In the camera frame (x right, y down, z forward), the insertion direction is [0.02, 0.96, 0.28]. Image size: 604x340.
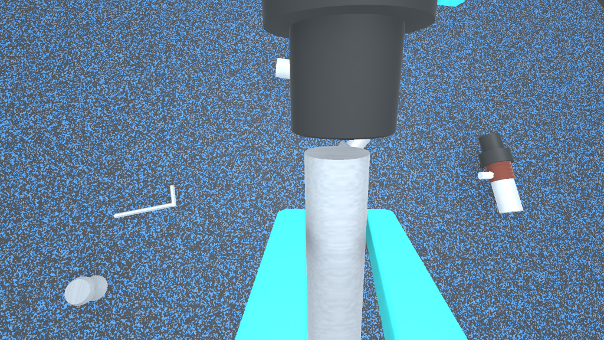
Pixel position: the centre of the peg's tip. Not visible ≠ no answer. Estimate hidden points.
(336, 152)
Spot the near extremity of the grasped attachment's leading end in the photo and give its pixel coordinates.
(342, 140)
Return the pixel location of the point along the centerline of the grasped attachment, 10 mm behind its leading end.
(344, 68)
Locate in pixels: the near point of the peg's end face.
(336, 159)
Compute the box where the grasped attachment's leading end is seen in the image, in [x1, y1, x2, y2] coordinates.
[291, 124, 395, 140]
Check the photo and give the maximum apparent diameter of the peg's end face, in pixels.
65
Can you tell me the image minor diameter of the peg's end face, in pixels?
14
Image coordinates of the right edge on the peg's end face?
(369, 152)
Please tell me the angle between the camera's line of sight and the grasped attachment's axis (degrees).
82
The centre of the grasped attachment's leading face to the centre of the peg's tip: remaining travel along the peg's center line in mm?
3.9 mm
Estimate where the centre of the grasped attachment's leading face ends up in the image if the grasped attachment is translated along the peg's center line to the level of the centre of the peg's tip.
(341, 153)
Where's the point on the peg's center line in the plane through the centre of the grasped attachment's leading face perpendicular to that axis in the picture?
(337, 130)
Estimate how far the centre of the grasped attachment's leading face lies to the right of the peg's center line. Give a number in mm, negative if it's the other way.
0.9
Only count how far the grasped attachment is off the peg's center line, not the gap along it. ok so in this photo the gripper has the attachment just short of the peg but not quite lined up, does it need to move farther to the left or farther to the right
farther to the left
